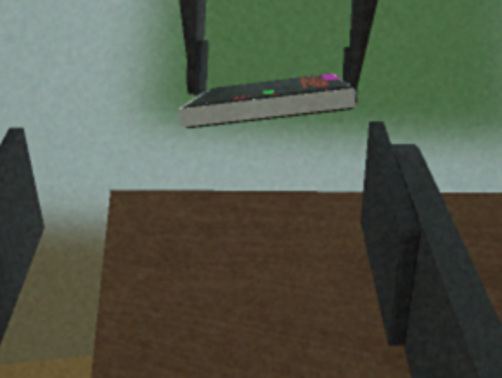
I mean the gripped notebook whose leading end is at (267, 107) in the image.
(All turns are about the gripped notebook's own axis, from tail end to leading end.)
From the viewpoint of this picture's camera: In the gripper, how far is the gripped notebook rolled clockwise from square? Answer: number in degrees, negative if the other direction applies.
-10

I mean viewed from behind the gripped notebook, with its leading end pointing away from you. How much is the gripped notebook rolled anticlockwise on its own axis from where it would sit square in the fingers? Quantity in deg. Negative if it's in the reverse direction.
-10

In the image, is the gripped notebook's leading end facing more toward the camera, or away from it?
Toward

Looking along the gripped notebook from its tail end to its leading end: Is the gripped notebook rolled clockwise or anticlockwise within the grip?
Clockwise

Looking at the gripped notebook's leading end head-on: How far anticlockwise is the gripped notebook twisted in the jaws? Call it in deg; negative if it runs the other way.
10
